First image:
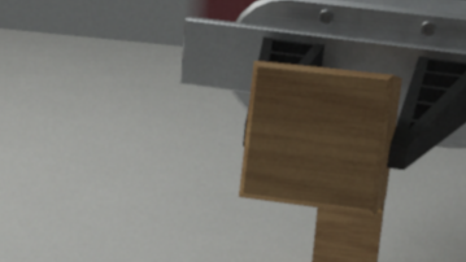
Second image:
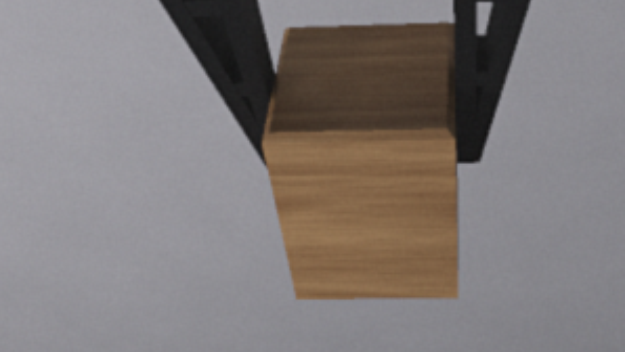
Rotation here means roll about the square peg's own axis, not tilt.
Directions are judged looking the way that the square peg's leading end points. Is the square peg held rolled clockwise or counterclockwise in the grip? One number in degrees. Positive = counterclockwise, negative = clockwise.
-1.5

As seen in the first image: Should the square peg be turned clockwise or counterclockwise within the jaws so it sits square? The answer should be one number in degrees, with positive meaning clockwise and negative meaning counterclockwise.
+1.5

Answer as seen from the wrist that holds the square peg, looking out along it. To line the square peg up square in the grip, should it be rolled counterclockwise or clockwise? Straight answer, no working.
counterclockwise

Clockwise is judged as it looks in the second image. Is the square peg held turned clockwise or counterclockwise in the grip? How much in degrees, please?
clockwise, 1.5°
